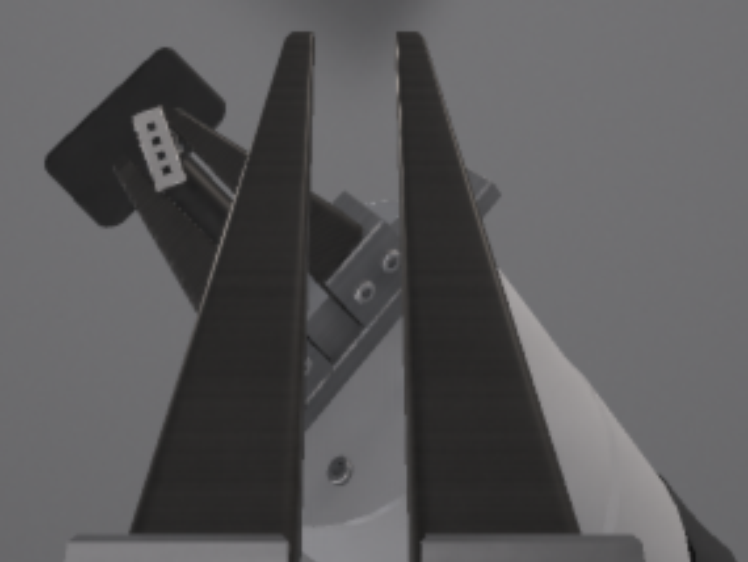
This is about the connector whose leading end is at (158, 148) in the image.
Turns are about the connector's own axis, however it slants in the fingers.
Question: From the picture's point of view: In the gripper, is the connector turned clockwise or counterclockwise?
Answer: clockwise
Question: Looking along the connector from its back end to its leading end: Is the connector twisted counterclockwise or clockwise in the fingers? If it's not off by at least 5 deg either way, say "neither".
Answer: counterclockwise
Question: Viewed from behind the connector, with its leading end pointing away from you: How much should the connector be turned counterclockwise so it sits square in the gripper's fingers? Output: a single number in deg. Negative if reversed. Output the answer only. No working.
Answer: -24
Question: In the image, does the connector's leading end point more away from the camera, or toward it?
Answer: toward
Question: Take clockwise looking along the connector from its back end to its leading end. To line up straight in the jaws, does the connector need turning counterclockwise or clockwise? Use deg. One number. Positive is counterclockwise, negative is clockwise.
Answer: -24
